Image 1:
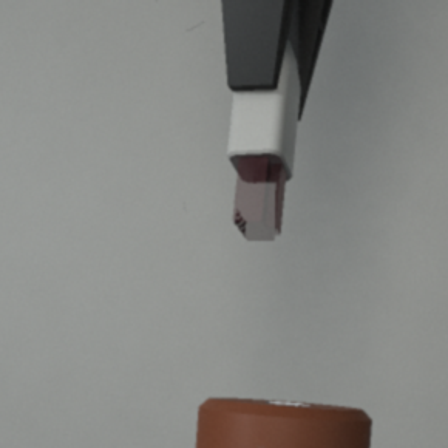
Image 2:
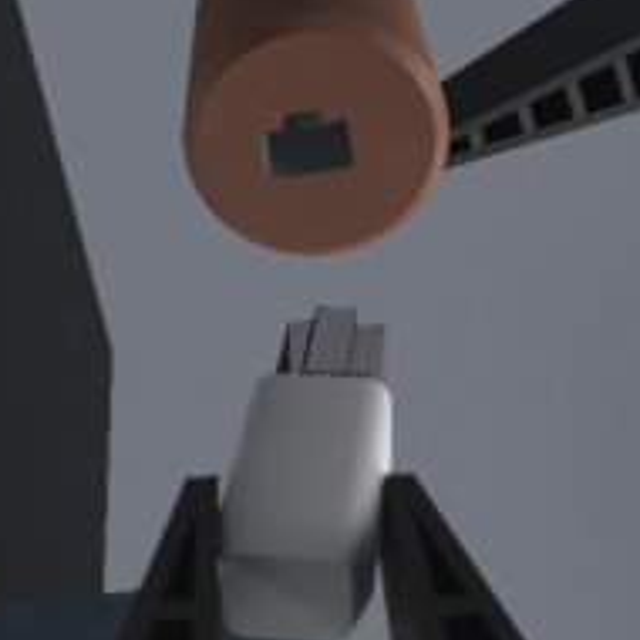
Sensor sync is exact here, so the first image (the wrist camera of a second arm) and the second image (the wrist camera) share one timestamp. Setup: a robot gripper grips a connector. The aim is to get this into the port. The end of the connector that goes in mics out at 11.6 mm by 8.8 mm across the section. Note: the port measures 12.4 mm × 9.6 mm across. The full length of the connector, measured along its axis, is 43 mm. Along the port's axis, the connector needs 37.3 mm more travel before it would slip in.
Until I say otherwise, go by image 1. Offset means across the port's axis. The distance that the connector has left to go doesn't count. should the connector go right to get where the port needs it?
yes
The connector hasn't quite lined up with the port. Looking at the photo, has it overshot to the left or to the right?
It has overshot to the left.
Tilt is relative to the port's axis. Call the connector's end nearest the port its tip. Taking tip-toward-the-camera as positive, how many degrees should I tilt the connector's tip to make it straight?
-9 degrees
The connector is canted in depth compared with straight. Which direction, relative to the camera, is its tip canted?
Toward the camera
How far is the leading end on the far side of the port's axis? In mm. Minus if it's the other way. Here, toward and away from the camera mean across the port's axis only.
+0.2
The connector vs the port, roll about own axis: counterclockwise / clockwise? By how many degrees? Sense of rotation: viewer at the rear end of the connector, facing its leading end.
8 deg clockwise
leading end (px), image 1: (253, 232)
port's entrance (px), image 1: (282, 403)
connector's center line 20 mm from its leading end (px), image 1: (262, 148)
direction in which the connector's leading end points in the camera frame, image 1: [-0.10, 0.98, -0.17]
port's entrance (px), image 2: (307, 150)
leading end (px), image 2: (337, 345)
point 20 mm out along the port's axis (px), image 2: (311, 215)
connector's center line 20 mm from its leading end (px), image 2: (317, 447)
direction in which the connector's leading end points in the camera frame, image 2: [0.16, -0.43, 0.89]
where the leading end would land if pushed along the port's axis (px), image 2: (324, 206)
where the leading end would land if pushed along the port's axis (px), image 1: (241, 400)
